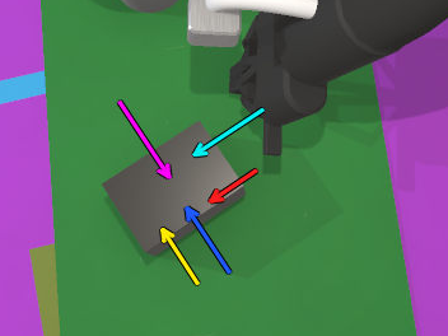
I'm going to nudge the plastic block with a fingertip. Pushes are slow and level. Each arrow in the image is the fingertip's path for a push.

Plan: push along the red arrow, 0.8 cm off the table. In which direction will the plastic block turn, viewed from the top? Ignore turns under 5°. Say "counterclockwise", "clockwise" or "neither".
clockwise

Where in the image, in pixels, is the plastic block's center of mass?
[176, 189]

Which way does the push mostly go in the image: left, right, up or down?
left
